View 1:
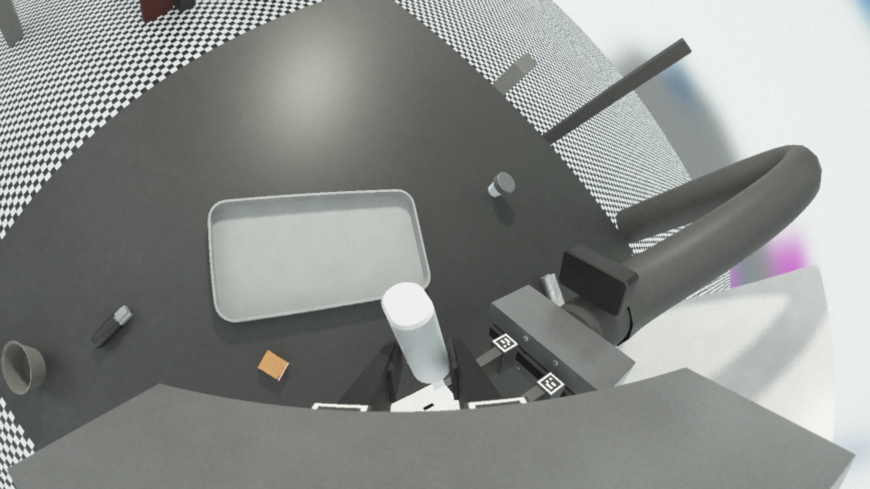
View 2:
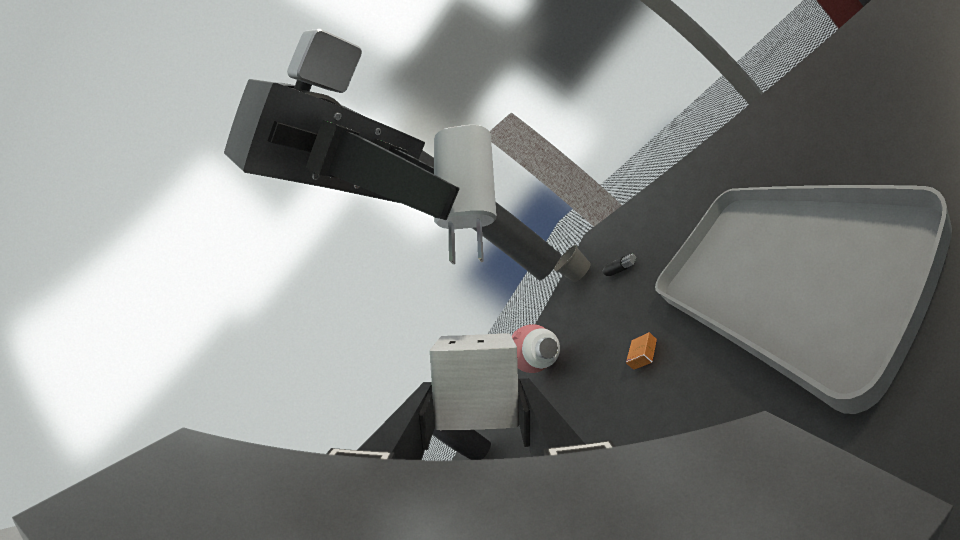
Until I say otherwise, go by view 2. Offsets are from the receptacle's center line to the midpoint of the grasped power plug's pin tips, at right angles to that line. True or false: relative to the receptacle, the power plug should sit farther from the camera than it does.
True
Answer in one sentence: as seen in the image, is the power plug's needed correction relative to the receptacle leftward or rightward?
Its needed correction is leftward.
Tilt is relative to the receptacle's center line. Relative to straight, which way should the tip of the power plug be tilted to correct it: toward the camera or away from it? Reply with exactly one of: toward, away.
away
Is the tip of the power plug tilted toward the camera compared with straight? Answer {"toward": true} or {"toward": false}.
{"toward": true}
